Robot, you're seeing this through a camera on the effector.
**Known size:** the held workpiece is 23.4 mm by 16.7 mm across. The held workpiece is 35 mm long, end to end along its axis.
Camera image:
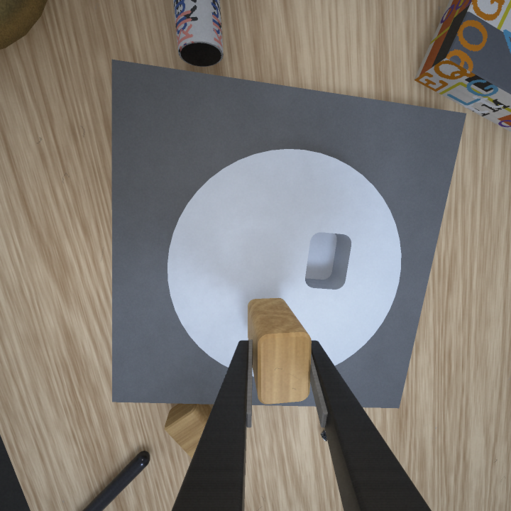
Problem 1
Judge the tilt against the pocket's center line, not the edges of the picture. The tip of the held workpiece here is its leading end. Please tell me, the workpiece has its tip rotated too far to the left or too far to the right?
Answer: Too far to the left.
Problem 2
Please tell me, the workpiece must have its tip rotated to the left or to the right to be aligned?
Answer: To the right.
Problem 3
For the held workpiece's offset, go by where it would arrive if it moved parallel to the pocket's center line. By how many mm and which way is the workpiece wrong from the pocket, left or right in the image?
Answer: 30 mm left
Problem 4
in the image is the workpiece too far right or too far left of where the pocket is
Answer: too far left
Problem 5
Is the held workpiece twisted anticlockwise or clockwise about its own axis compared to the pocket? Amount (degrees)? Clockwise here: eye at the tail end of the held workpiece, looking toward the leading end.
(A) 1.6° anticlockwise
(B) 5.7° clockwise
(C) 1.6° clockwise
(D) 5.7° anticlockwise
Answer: D
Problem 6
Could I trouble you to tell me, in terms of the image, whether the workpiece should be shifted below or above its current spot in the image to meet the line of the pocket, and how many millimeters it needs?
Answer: Above, 25 mm
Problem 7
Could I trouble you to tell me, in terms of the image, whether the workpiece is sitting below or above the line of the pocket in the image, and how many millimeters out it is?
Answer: Below, 25 mm
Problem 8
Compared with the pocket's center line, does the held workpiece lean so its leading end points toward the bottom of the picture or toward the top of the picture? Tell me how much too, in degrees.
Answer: down, 2.0°
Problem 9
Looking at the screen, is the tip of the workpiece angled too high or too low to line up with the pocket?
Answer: Too low
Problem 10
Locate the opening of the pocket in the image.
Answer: (328, 261)
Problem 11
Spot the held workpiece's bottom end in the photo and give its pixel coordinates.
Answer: (266, 323)
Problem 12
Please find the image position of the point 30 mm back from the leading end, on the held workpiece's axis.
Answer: (281, 361)
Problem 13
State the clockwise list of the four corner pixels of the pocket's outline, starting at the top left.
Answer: (311, 231), (353, 235), (343, 290), (303, 287)
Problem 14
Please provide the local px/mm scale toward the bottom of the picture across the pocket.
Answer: 2.1
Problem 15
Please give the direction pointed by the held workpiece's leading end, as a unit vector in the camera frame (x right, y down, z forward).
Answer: [-0.12, -0.15, 0.98]
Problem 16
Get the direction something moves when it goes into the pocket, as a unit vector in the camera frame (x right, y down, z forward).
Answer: [-0.09, -0.19, 0.98]
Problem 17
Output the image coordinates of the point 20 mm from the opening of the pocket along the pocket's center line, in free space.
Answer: (347, 272)
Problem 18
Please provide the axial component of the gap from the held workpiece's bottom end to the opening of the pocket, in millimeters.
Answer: 9 mm
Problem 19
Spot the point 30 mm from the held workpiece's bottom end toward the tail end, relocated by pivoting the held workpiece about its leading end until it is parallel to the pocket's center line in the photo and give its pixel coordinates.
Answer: (278, 364)
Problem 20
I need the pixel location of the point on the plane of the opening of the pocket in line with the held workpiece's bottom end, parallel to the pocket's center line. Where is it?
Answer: (264, 315)
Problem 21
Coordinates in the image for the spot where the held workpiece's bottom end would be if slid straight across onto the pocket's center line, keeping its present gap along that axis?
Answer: (335, 265)
